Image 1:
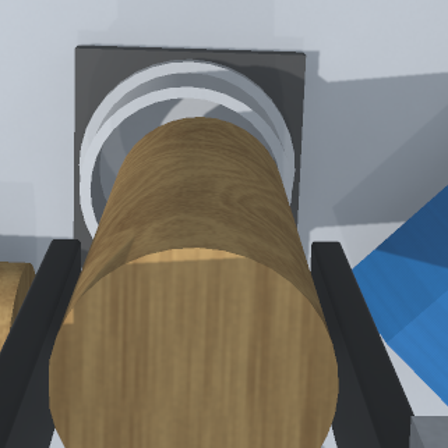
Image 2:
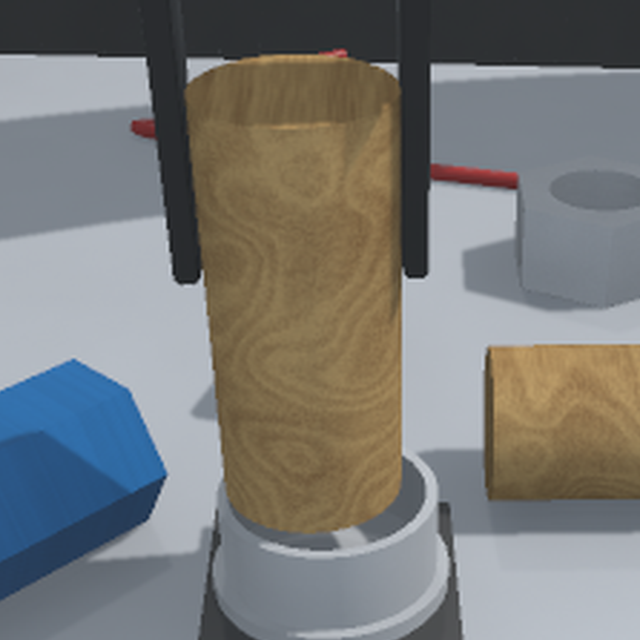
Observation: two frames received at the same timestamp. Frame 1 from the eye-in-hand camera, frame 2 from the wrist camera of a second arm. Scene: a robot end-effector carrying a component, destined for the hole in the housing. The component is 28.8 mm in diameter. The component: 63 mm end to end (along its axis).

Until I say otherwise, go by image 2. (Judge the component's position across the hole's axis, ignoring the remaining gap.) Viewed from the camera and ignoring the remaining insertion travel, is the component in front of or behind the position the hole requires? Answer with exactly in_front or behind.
behind
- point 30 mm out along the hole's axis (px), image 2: (319, 325)
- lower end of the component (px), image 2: (313, 480)
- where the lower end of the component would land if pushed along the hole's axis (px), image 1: (199, 197)

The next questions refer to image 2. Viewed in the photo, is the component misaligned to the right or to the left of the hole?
Left
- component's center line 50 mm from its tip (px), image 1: (195, 327)
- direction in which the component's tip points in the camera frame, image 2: [0.00, 0.78, 0.63]
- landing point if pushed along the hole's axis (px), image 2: (313, 487)
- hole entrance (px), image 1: (185, 191)

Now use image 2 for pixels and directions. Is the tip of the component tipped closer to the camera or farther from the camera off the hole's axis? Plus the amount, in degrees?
farther, 1 degree
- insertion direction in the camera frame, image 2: [0.01, 0.78, 0.62]
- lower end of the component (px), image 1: (199, 200)
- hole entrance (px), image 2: (327, 490)

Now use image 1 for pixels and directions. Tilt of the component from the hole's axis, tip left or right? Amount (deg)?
0 degrees
